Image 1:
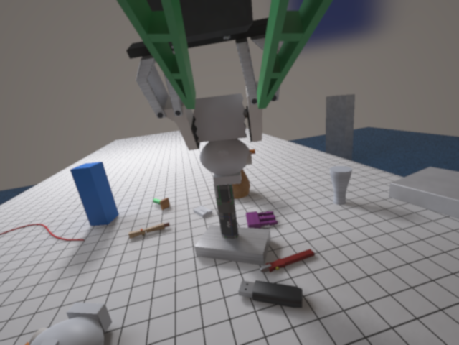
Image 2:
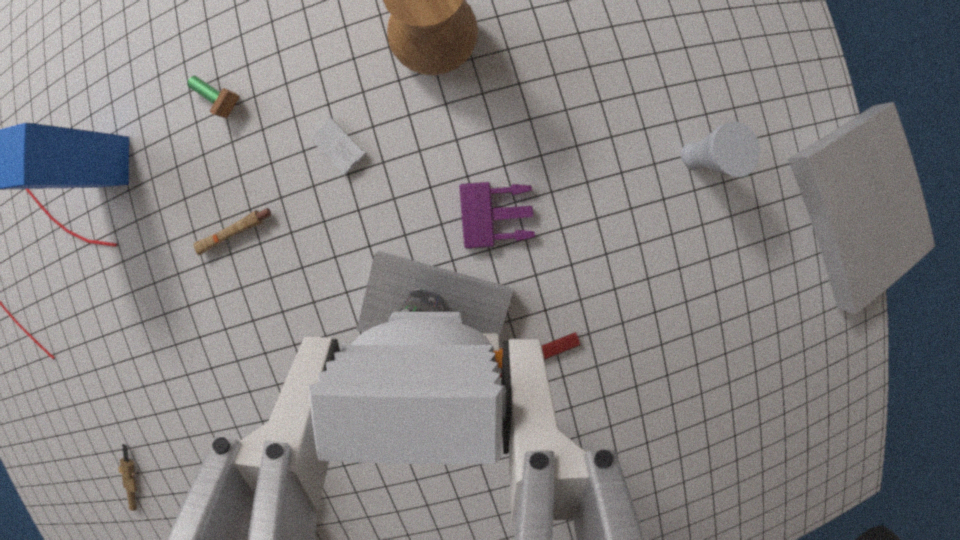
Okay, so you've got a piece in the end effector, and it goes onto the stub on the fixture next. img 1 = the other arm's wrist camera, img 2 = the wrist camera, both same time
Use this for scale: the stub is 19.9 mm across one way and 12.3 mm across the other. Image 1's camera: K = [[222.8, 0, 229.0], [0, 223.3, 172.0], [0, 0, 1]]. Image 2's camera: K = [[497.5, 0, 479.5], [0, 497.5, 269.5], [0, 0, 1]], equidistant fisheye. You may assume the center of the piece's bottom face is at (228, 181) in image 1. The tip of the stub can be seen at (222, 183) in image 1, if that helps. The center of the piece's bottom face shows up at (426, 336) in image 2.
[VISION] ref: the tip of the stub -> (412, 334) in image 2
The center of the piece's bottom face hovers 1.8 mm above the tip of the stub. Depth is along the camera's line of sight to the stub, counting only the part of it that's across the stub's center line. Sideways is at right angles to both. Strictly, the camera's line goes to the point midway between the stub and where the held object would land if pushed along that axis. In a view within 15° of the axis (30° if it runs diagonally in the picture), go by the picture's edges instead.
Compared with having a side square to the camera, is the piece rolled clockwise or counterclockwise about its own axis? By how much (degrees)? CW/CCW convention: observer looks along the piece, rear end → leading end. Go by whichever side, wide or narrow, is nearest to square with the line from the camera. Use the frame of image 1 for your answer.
Clockwise, 6 degrees

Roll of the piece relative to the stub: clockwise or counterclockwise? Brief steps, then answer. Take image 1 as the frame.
Across its leading end, its midline runs from (214, 182) to (241, 179)
Matched to the stub, that would run from (215, 180) to (240, 181)
So it's rolled about 16° counterclockwise
So: Counterclockwise

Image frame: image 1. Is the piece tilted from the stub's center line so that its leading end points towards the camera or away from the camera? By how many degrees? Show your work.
If it were straight, the piece would be seen about 70° from end-on
It's seen about 70° from end-on
Its rear end leans 70 - 70 = 0°
So: 0 degrees

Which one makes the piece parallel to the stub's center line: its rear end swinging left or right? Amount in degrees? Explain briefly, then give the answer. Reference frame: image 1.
Leading end at (228, 181)
50 mm back along its center line: (222, 132)
If it were straight, that would be at (221, 132)
The difference has a component of 0.6 px right
At about 1.04 px/mm, that's 0.6 / 1.04 = 0.6 mm
Its rear end leans asin(0.6 / 50) = 1° that way, so its leading end points left
So: Left, 1 degree
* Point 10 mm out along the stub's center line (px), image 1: (221, 174)
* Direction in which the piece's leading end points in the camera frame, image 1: [0.11, 0.94, 0.31]
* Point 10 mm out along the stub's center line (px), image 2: (409, 341)
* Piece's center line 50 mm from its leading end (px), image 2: (415, 382)
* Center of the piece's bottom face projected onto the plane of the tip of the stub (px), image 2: (427, 335)
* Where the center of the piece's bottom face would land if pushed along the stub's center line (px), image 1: (228, 182)

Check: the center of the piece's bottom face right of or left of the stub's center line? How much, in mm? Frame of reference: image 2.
Right, 5.5 mm

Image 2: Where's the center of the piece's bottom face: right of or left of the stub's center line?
Right
